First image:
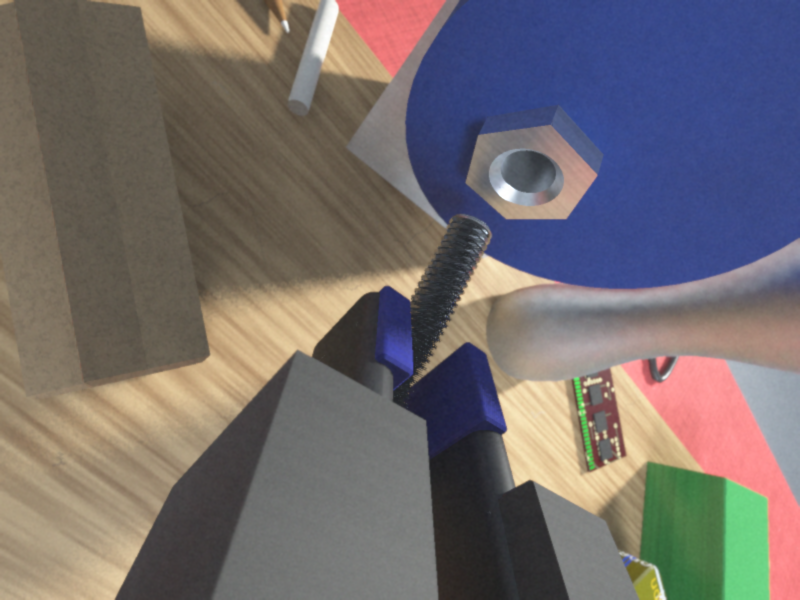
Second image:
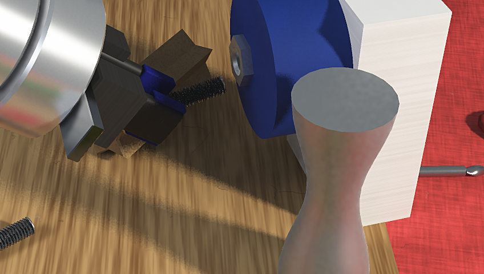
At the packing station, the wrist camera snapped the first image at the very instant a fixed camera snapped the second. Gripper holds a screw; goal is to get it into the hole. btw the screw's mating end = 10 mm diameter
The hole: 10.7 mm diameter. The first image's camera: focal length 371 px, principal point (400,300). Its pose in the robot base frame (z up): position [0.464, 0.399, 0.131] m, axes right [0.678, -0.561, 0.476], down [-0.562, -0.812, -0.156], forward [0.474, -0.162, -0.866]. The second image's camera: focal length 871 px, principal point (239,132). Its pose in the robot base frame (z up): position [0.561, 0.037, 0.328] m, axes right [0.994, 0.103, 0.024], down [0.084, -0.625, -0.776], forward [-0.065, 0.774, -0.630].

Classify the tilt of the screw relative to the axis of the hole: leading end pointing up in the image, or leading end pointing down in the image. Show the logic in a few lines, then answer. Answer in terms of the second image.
Leading end at (223,84)
20 mm back along its center line: (185,97)
If it were straight, that would be at (184,90)
The difference has a component of 6.9 px down in the image
At about 2.01 px/mm, that's 6.9 / 2.01 = 3.4 mm
Its back end leans asin(3.4 / 20) = 10° that way, so its leading end points up in the image
Answer: up
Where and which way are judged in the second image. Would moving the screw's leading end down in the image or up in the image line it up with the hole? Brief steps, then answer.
Leading end at (223,84), hole at (236,61)
Gap along the axis ≈ 6.5 mm
Pushed straight in, it lands at (235,82)
Its miss has a component of 20.9 px down in the image
Scale that way ≈ 2.01 px/mm
Offset = 20.9 / 2.01 = 10.4 mm
Answer: up
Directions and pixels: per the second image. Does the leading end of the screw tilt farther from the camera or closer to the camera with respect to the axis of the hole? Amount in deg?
4° closer
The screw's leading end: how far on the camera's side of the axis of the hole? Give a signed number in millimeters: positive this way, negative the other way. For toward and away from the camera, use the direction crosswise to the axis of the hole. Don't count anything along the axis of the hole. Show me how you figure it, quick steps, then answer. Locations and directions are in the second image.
The second image: leading end at (223,84), hole at (236,61)
The first image: leading end at (471,226), hole at (524,179)
Let g be the gap along the axis, d the offset away from the second image's camera, and s the offset downward in the second image
s ≈ 10.4 mm
In the second image it looks 8.1 mm out along the axis: 0.97 g + 0.25 d = 8.1
In the first image it looks -6.8 mm across the axis (right is positive): -1.0 d + 0.06 s = -6.8
Solving: g = 6.4 mm, d = 7.4 mm
Answer: -7.4
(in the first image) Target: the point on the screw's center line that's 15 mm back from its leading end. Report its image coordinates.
(442,285)
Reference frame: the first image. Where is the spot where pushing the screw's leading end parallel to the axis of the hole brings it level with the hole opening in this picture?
(481,204)
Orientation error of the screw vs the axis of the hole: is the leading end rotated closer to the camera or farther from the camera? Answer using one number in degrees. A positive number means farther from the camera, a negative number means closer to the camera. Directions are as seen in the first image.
-10
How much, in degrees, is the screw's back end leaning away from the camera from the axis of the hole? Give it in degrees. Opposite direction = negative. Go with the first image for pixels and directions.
10
